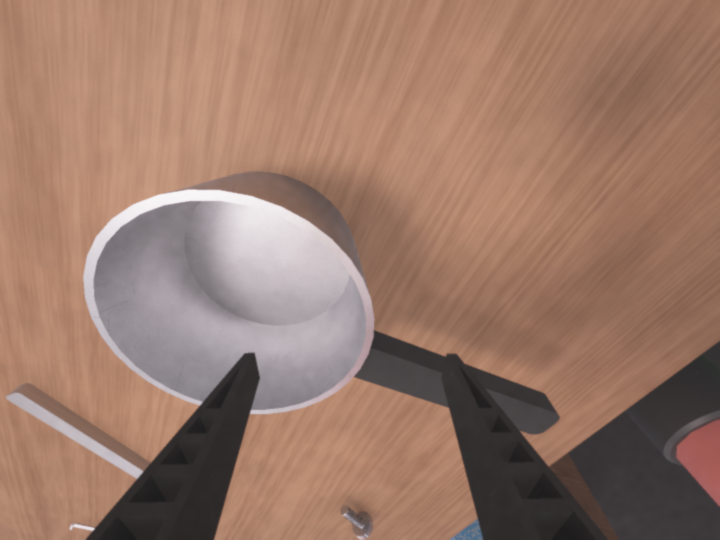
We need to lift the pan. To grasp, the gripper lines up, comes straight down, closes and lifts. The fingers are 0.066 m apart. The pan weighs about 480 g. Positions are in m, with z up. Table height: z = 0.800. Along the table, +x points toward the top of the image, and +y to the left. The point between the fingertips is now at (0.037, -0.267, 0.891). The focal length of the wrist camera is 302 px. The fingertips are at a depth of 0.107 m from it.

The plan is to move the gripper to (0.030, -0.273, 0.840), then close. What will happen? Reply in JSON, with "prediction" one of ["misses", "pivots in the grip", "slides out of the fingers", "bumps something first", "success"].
{"prediction": "success"}

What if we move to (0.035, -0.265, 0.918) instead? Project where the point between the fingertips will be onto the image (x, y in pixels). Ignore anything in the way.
(342, 446)

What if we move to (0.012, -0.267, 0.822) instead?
(353, 306)

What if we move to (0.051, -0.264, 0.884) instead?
(341, 323)

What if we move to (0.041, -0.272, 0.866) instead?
(365, 315)

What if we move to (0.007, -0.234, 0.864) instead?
(284, 368)

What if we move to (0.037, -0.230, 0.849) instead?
(274, 297)

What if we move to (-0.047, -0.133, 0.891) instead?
(80, 491)
